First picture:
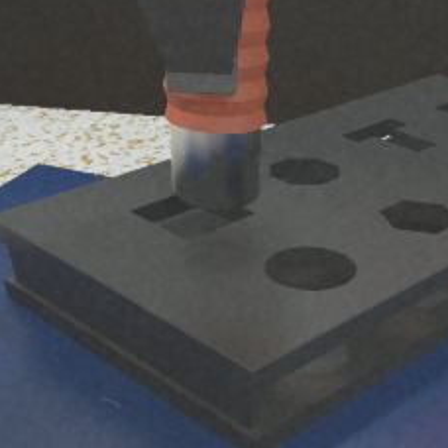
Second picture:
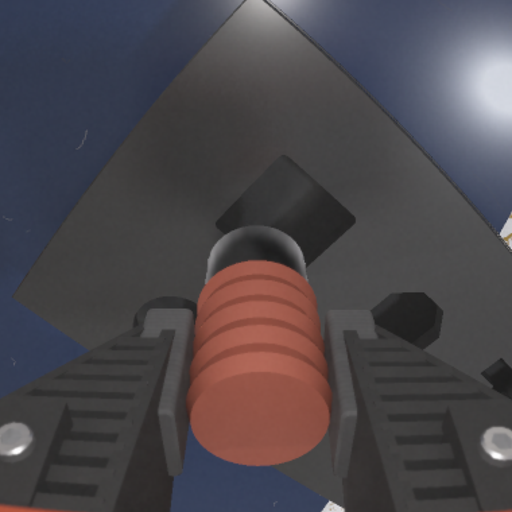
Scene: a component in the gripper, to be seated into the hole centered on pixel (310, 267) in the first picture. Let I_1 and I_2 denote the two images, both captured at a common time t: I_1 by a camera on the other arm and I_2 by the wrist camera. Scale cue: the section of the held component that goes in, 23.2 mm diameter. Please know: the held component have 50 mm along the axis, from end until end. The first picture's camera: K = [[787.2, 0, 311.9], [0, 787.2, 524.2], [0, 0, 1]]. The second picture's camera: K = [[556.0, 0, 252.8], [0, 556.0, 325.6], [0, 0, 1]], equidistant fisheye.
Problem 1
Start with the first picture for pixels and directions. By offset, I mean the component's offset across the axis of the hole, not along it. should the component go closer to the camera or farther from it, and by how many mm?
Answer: closer to the camera, 25.0 mm
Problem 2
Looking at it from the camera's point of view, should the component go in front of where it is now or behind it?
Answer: front
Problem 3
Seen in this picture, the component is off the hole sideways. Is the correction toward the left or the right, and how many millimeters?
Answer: Toward the right, 24.1 mm
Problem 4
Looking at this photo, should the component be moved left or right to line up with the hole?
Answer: It should be moved right.
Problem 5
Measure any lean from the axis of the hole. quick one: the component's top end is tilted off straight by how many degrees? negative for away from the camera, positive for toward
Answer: -2°
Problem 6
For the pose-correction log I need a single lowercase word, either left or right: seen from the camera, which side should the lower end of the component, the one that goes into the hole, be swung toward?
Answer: right
